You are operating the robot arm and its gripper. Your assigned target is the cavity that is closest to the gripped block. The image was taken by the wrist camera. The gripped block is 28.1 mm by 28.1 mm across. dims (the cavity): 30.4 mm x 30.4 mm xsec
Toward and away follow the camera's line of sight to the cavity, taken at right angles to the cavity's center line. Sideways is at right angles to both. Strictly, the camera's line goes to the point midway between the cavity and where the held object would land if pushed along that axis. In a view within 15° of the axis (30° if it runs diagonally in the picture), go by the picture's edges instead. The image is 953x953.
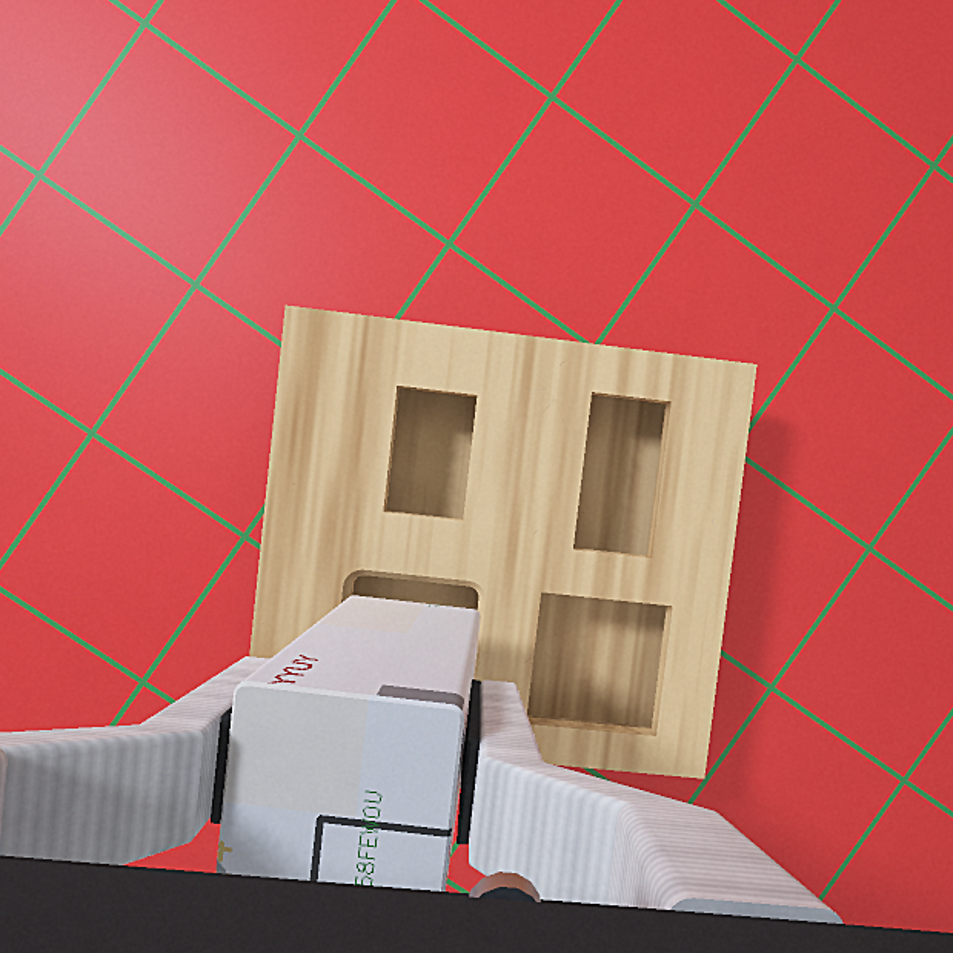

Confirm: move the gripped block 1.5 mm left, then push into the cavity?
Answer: No. Tilt the gripped block's rear end 2.3° right, pivoting on its tip. Then make that move, and push it straight in.
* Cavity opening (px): (409, 645)
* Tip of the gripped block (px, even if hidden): (407, 668)
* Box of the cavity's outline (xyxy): [337, 575, 480, 714]
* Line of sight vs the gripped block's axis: 23.2°
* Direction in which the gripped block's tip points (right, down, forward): [0.01, -0.03, 1.00]
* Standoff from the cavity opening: 14.4 mm
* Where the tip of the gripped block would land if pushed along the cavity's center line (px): (416, 645)
